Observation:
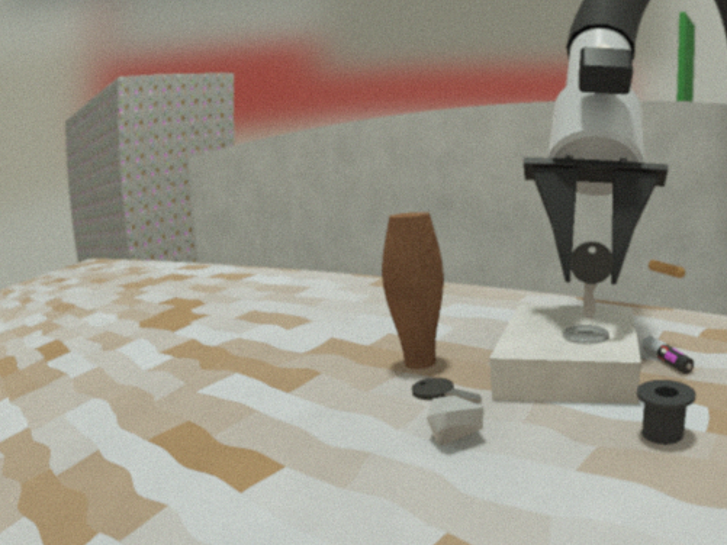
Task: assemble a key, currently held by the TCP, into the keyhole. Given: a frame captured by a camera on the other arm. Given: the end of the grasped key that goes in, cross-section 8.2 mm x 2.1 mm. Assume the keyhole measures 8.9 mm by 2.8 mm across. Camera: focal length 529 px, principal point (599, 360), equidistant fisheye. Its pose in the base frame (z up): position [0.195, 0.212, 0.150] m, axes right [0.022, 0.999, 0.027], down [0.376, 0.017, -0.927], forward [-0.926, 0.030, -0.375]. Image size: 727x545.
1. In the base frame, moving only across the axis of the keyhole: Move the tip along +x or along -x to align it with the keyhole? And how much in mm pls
Unclear from this view: probably between 6.0 mm -x and 6.0 mm +x. A closer look or another angle would help.
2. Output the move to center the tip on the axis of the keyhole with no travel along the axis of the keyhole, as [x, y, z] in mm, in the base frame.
[0.0, -2.5, 0.0]
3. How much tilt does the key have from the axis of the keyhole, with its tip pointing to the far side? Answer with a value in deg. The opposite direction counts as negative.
0
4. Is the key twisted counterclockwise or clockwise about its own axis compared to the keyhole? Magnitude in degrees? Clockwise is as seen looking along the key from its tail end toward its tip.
Hard to tell from this view: probably between 7° clockwise and 40° counterclockwise. A closer look or another angle would help.
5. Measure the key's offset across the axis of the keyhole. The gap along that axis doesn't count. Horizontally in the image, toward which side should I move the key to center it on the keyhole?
The left.
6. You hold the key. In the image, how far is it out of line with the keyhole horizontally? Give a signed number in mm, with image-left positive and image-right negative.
-2.5 mm
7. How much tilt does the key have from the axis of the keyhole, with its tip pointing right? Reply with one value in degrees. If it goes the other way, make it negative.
0
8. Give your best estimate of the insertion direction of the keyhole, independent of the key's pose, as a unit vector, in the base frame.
[0.00, 0.00, -1.00]
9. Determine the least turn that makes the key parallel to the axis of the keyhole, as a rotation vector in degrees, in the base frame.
[0, 0, 0]
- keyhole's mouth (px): (585, 331)
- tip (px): (590, 319)
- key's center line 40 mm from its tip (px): (592, 249)
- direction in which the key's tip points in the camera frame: [-0.03, 0.93, 0.38]
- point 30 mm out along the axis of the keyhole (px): (586, 280)
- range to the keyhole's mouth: 30.3 cm
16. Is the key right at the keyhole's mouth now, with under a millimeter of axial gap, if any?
no
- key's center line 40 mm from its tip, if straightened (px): (592, 249)
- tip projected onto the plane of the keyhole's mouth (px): (590, 331)
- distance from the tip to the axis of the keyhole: 2.5 mm
